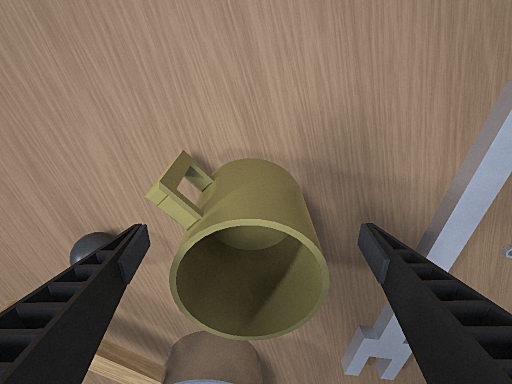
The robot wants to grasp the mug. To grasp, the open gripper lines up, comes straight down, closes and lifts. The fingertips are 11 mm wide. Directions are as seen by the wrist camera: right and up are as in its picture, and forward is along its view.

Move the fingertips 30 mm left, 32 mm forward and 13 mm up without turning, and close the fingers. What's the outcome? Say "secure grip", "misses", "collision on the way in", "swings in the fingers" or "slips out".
collision on the way in

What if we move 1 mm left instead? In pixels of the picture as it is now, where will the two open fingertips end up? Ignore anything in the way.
(146, 234) and (355, 233)

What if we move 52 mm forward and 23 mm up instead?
(181, 184) and (328, 184)

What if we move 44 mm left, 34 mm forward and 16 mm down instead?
(94, 254) and (258, 253)

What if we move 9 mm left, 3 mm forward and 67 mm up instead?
(130, 84) and (335, 84)

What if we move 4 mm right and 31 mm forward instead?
(177, 226) and (345, 225)

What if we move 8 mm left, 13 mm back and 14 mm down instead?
(116, 276) and (351, 275)

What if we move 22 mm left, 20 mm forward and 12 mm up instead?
(120, 204) and (300, 204)

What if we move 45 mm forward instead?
(177, 223) and (331, 222)
